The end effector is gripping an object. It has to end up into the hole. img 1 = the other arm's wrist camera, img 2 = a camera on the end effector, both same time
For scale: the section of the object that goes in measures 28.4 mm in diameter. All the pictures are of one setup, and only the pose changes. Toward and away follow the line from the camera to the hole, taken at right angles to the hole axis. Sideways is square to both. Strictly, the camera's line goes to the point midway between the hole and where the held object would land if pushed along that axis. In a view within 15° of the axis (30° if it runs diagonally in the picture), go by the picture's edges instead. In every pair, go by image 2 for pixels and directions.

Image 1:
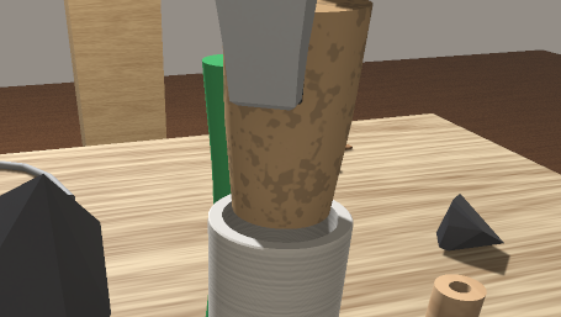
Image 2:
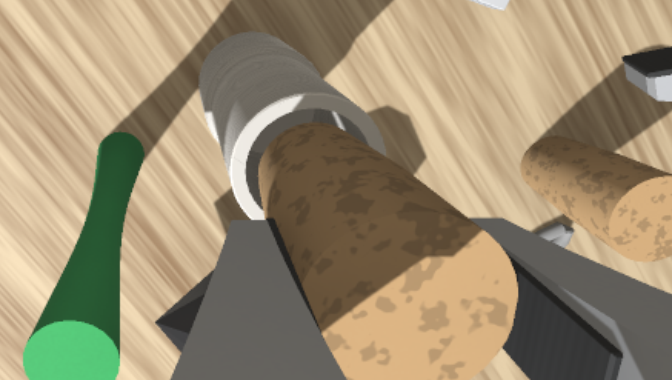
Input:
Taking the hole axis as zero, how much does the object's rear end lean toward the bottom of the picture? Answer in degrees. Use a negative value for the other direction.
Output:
0

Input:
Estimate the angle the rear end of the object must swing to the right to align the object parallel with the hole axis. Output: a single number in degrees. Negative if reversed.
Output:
0
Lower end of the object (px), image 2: [311, 173]

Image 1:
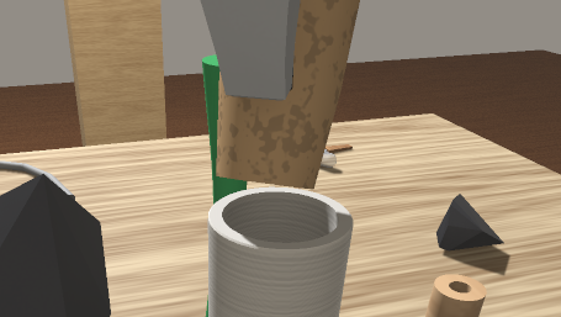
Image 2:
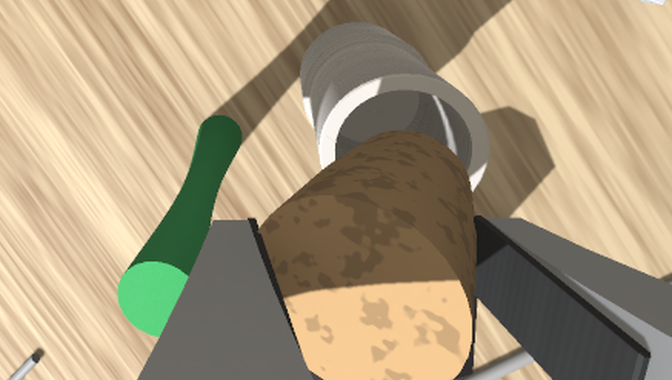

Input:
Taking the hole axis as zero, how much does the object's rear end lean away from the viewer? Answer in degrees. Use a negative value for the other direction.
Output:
-13

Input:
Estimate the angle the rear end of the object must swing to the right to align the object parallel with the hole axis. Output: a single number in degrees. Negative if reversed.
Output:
18
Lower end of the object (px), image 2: [406, 184]

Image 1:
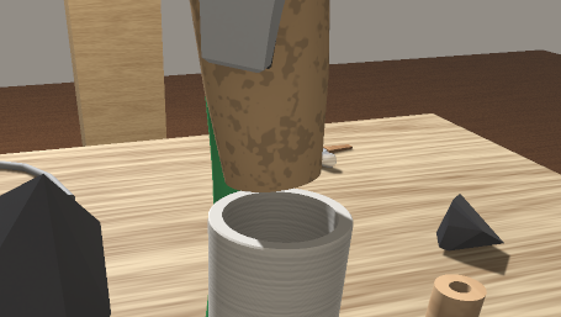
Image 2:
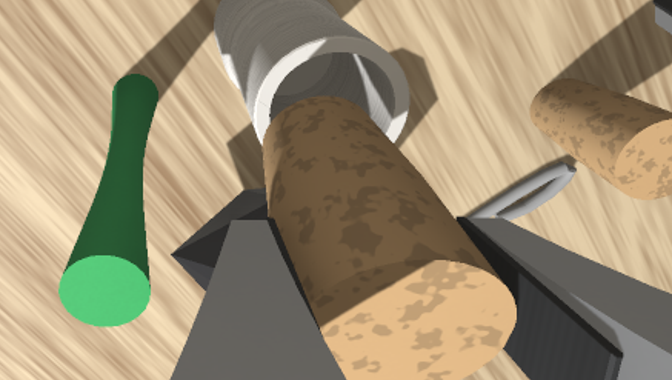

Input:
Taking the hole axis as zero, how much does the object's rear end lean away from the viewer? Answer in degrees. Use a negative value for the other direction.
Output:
6

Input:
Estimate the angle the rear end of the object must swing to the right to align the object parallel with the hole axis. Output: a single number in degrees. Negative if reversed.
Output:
5
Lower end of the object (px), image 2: [317, 143]
